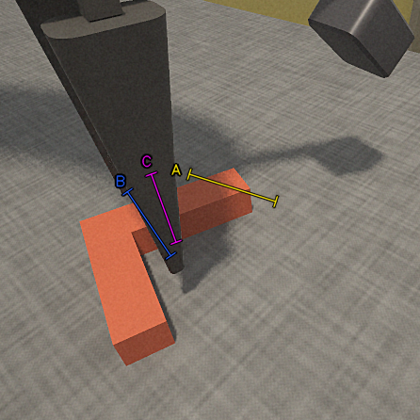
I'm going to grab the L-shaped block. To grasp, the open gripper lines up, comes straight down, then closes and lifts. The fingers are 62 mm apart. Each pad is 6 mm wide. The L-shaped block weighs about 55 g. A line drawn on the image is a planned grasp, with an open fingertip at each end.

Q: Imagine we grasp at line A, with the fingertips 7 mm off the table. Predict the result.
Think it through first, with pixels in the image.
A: Open fingertips: (189, 174) and (275, 201)
Way in: clear.
The fingers overlap it by 12 mm from their tips.
They meet a corner or a slope.
That's too steep for friction to hold.
Answer: It slips out as the fingers close.
